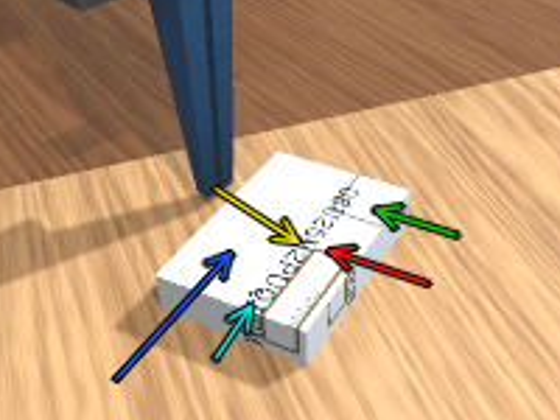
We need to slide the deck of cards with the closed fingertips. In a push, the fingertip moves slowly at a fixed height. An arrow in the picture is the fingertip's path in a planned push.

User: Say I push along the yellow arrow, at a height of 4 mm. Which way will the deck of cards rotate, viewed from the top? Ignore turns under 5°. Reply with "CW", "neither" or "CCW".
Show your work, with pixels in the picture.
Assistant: The push goes from (215, 188) to (297, 242).
In the picture, it goes mostly right.
The center of mass is at (290, 247). Projected to the push's height, it's at (291, 255).
The push's line passes above the center of mass.
Pushing right, above the center of mass, turns it clockwise.
Answer: CW
